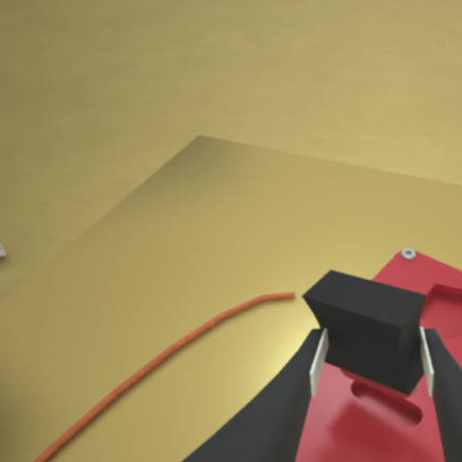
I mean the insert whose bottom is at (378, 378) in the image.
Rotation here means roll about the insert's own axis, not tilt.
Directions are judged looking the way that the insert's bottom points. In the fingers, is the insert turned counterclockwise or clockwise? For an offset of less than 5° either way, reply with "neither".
clockwise

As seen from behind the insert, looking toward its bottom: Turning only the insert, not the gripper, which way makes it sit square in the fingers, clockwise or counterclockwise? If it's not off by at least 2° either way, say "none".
counterclockwise
